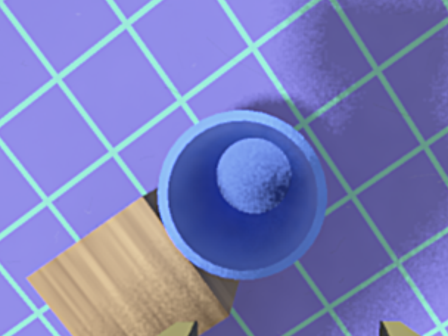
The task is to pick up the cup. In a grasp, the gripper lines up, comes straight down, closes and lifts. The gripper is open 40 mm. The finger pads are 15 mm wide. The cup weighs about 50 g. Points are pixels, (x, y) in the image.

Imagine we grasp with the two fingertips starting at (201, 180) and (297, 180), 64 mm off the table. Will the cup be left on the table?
Yes
